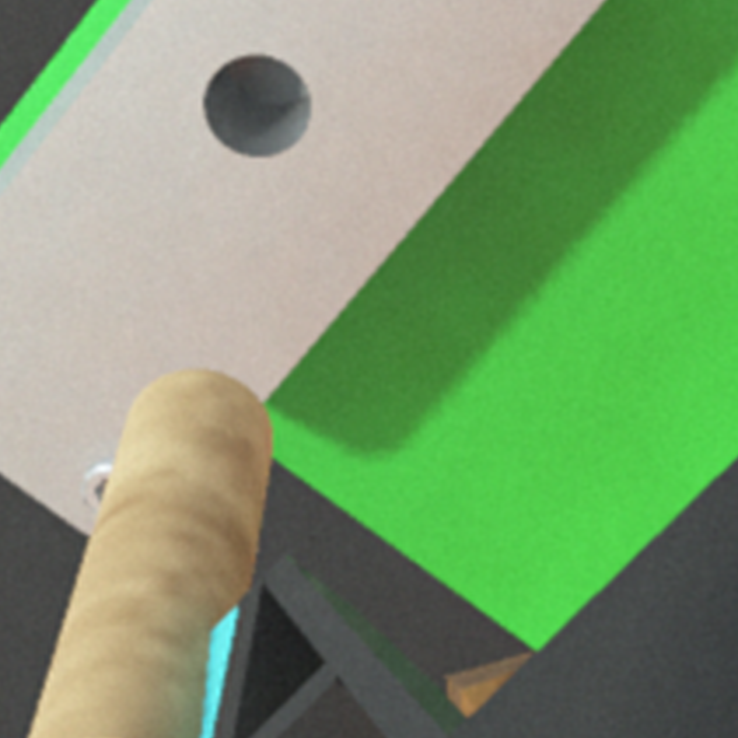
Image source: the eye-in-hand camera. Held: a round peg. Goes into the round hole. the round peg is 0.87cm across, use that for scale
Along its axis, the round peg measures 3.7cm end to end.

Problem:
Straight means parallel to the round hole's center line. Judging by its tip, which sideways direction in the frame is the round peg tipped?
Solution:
Left
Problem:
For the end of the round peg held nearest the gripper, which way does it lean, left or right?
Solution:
right
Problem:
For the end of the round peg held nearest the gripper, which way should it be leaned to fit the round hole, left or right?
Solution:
left
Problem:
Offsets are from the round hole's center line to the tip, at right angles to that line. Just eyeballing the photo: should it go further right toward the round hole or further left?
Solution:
It should go further left.
